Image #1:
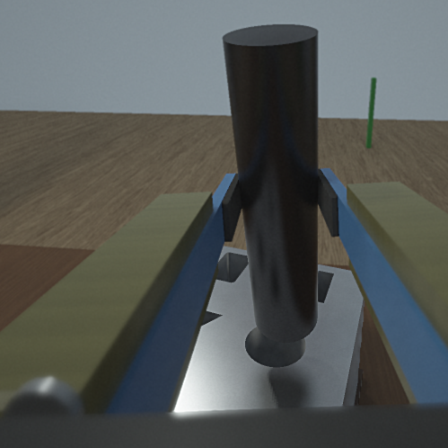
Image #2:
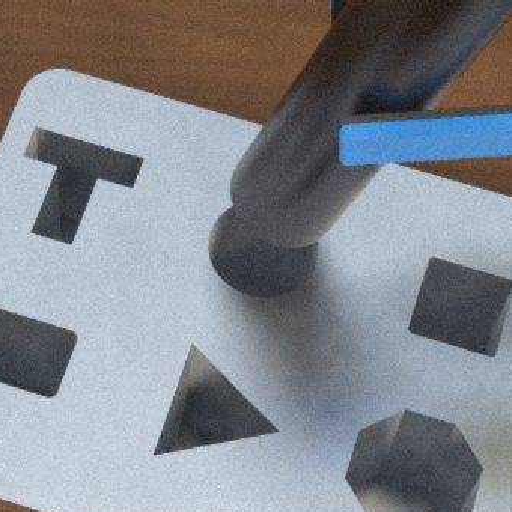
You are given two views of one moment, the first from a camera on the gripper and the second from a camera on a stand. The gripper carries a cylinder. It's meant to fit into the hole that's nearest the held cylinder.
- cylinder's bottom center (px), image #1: [285, 314]
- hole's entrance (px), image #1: [275, 343]
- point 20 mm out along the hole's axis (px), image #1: [275, 307]
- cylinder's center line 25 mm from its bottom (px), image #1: [283, 274]
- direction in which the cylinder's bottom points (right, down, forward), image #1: [0.07, 0.87, 0.48]
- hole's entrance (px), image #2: [263, 247]
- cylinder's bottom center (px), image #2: [284, 195]
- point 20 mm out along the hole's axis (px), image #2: [269, 211]
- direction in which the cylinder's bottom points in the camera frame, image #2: [-0.24, 0.33, 0.91]
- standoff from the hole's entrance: 19.8 mm
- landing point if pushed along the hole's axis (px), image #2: [277, 232]
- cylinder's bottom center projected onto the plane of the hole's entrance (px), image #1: [285, 349]
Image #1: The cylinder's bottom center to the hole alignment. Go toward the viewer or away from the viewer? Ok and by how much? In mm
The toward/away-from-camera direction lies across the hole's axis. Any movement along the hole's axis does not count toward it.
3.8 mm away
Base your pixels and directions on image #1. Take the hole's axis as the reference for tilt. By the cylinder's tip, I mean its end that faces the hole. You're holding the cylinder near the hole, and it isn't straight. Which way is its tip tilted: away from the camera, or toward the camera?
away
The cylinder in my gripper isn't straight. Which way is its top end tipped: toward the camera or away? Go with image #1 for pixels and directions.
Toward the camera.
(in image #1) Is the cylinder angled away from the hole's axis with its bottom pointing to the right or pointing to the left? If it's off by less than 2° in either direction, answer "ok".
right
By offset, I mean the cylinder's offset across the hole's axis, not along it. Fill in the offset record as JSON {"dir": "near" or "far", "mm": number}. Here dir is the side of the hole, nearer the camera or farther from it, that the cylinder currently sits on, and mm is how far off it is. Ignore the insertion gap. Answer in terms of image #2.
{"dir": "far", "mm": 5.3}
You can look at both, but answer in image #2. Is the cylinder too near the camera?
No
